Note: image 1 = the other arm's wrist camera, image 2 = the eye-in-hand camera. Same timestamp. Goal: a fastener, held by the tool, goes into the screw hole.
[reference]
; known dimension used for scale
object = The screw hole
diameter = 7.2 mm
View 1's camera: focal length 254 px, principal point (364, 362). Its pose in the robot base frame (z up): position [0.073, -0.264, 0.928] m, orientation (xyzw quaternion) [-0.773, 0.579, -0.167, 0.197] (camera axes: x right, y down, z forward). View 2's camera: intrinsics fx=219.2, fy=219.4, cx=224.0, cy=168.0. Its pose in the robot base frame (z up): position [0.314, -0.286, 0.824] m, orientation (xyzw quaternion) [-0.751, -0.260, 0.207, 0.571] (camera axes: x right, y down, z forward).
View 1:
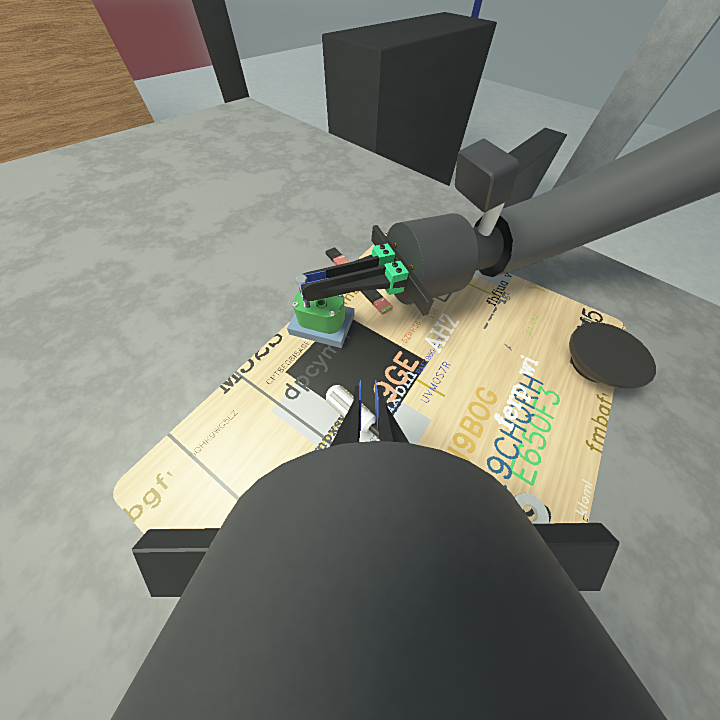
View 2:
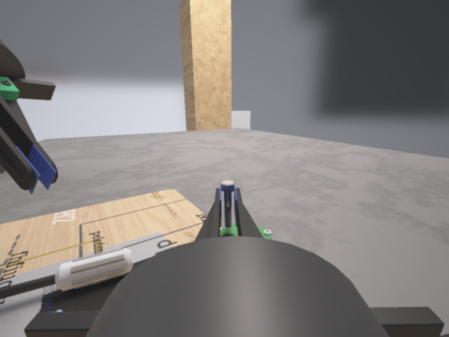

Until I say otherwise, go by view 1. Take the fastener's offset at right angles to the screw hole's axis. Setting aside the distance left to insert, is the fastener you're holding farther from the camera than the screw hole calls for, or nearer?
Nearer
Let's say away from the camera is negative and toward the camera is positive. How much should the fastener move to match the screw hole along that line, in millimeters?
-1.9 mm
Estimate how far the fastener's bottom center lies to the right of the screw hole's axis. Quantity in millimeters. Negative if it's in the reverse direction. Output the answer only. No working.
-13.6
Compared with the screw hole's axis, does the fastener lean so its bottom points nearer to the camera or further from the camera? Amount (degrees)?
0°
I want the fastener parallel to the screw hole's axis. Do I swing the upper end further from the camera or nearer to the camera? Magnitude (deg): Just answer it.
0°
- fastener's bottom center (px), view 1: (307, 306)
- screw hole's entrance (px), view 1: (321, 302)
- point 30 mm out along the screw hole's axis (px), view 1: (317, 278)
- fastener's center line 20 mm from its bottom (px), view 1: (303, 290)
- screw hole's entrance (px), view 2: (228, 236)
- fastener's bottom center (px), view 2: (228, 226)
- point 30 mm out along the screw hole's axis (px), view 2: (227, 196)
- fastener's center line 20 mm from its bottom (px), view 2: (227, 201)
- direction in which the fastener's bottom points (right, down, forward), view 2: [0.01, 0.96, 0.26]
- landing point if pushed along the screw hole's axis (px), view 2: (228, 226)
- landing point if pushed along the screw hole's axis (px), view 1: (307, 306)
